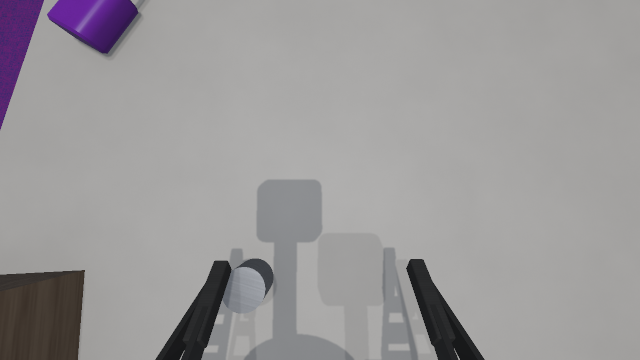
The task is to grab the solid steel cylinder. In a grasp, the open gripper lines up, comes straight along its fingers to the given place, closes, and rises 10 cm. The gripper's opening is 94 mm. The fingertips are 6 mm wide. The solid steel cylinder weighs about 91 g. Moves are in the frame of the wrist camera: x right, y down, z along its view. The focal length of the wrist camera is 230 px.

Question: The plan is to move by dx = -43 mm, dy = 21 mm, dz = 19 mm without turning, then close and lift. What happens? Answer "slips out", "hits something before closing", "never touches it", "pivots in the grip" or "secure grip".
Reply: secure grip
